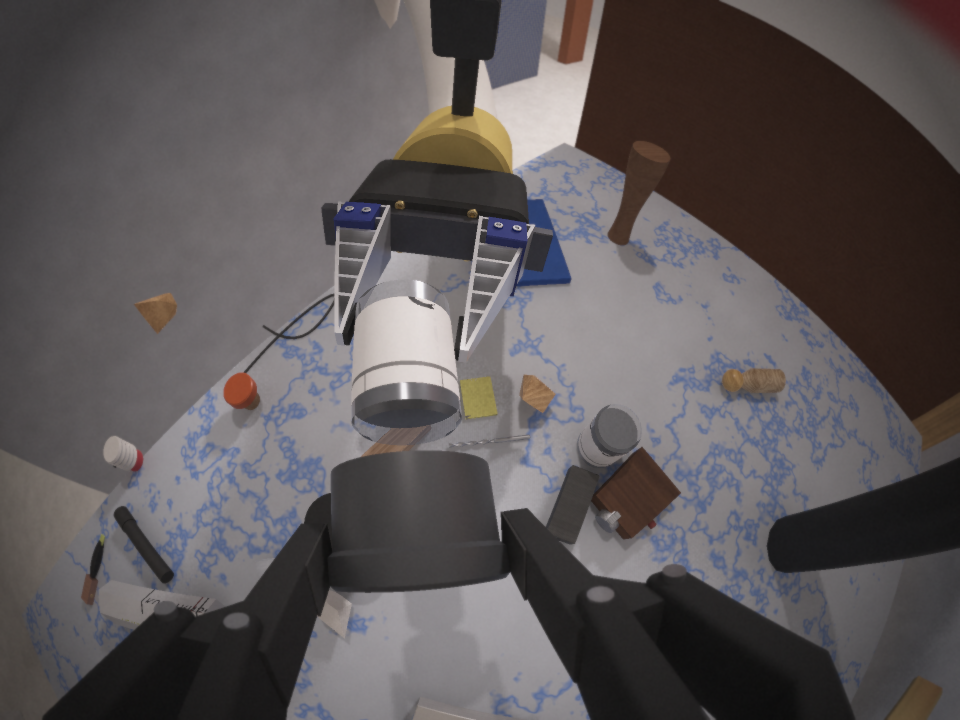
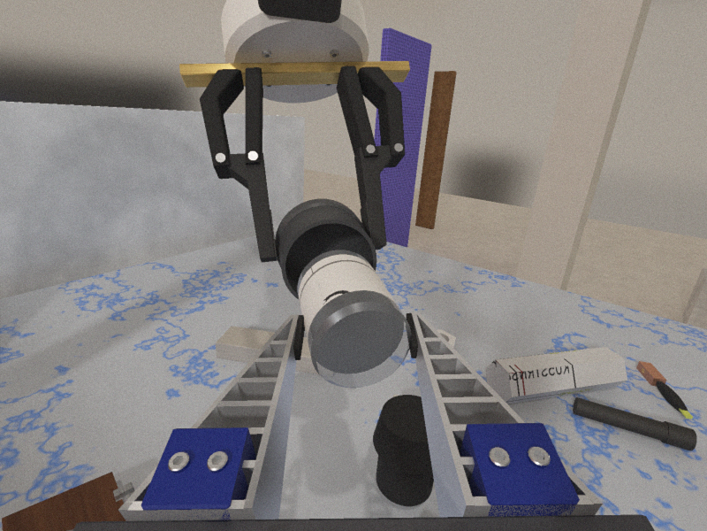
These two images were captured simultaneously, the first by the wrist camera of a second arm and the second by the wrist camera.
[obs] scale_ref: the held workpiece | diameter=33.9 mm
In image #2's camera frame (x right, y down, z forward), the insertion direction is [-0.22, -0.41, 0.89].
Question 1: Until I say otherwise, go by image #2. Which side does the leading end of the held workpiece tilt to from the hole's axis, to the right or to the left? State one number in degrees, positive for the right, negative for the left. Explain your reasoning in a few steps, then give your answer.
Leading end at [336, 284]
30 mm back along its center line: [352, 322]
If it were straight, that would be at [352, 322]
The difference has a component of 0.1 px to the left
At about 2.77 px/mm, that's 0.1 / 2.77 = 0.0 mm
Its rear end leans asin(0.0 / 30) = 0° that way
=> 0
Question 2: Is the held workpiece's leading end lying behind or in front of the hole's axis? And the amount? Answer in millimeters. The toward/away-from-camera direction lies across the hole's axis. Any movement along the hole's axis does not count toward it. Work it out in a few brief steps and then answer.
Image #2: leading end at [336, 284], hole at [330, 265]
Image #1: leading end at [407, 429], hole at [409, 474]
Let g be the gap along the axis, d the offset away from image #2's camera, and s the offset to the right in image #2
s ≈ -0.8 mm
In image #2 it looks 8.5 mm out along the axis: 0.44 g + 0.9 d = 8.5
In image #1 it looks 13.8 mm out along the axis: 0.97 g - 0.24 d + 0.07 s = 13.8
Solving: g = 14.8 mm, d = 2.2 mm
=> 2.2 mm behind
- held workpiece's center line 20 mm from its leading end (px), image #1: [404, 371]
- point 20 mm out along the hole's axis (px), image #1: [405, 410]
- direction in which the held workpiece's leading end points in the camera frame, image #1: [0.13, 0.85, -0.51]
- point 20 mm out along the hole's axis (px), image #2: [338, 285]
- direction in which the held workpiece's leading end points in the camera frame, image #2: [-0.22, -0.41, 0.88]
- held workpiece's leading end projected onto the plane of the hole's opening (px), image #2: [330, 270]
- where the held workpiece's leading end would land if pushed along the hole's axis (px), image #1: [410, 476]
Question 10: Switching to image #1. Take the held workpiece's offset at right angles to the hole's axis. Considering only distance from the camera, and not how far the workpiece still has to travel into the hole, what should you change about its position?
Move it closer to the camera
